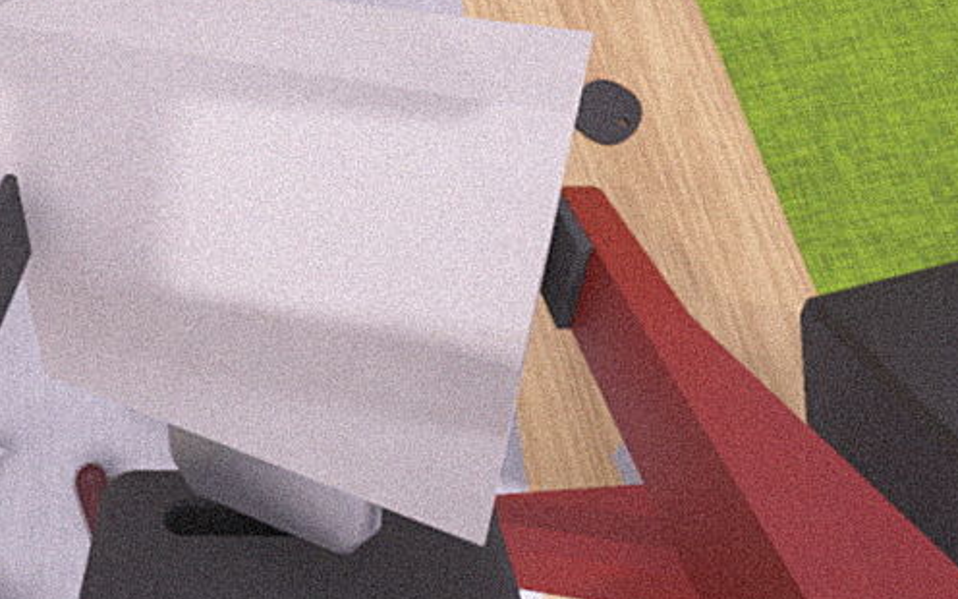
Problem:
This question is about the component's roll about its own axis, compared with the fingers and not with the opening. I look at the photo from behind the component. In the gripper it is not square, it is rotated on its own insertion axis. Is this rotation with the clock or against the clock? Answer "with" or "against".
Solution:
with

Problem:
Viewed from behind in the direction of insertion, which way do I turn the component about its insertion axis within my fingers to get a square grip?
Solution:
Anticlockwise

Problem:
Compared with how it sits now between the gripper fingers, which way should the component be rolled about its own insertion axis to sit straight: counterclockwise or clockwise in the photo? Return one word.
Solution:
counterclockwise

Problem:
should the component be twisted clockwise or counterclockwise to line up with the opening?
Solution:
counterclockwise

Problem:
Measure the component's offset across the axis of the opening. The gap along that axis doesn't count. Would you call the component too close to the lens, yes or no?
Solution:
Yes

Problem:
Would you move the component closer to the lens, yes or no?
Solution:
No

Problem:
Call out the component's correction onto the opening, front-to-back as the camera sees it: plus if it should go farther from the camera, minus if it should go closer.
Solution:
+2.6 mm
